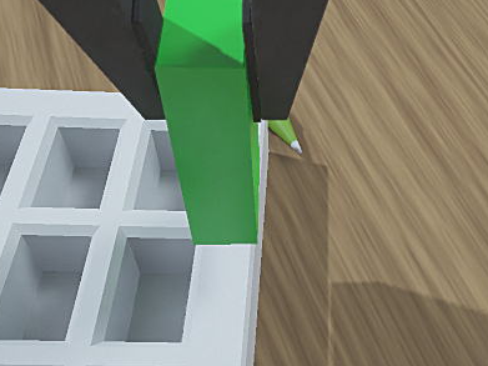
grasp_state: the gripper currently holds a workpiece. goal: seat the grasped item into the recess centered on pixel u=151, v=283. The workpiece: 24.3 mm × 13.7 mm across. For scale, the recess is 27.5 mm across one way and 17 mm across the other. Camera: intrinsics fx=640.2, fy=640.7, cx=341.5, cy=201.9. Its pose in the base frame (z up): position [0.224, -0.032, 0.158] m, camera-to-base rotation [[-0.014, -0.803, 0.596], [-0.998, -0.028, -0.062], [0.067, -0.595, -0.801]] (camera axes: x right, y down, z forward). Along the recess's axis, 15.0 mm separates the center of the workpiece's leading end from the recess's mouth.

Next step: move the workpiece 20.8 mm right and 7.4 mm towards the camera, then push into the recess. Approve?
Not yet. That move goes the wrong way. Twist the workpiece 2° clockwise, as seen from its back end. Shift the workpiece 20.8 mm left and 7.4 mm towards the camera. Then slide it straight in.
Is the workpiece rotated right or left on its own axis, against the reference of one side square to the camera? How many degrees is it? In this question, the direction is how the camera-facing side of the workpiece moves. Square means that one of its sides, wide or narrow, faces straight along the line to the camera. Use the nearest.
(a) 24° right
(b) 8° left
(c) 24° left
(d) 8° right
b
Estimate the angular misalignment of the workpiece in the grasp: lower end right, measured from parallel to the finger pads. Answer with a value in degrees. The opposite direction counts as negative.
0
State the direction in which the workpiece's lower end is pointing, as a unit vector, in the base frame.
[0.00, 0.00, -1.00]
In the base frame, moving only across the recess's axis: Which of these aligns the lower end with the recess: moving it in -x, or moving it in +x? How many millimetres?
-x, 13.4 mm
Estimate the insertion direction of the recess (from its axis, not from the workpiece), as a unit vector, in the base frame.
[0.00, 0.00, -1.00]
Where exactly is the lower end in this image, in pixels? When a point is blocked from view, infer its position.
x=228, y=200
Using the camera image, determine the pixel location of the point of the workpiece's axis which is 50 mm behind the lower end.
x=205, y=18
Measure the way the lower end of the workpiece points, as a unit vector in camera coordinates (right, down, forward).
[-0.07, 0.60, 0.80]
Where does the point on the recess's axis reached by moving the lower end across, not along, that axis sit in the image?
x=139, y=248
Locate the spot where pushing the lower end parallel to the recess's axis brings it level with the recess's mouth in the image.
x=233, y=236
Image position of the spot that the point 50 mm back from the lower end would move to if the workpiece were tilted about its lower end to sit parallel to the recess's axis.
x=205, y=18
